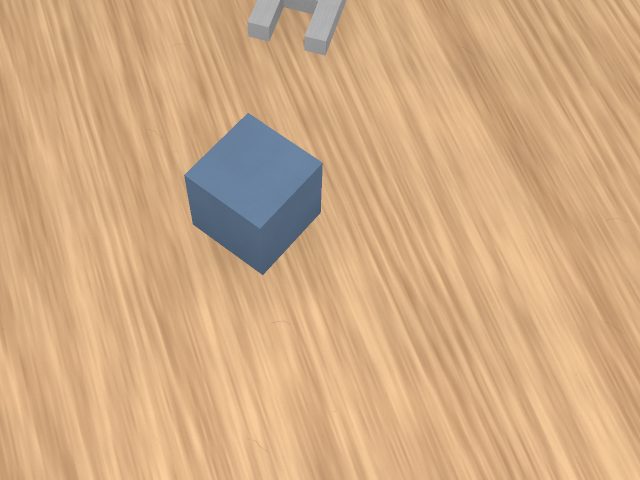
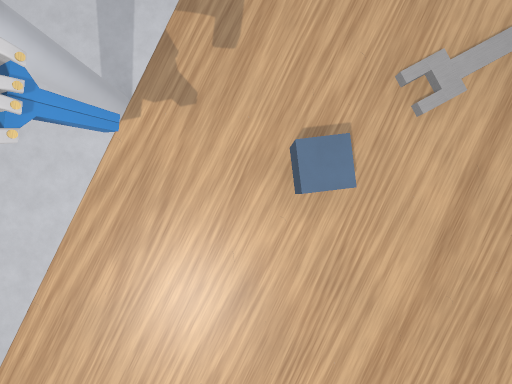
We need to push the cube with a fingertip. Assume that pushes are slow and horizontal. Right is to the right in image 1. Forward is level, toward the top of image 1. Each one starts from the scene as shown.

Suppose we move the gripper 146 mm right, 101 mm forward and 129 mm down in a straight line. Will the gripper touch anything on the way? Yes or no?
Yes

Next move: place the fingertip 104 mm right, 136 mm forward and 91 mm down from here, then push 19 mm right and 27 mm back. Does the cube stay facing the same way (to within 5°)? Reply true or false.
true

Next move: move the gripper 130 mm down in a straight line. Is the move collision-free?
No.

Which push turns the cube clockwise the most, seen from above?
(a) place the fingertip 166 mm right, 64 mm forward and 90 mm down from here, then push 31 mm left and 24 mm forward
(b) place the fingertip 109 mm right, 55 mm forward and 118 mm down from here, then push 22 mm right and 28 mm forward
(a)
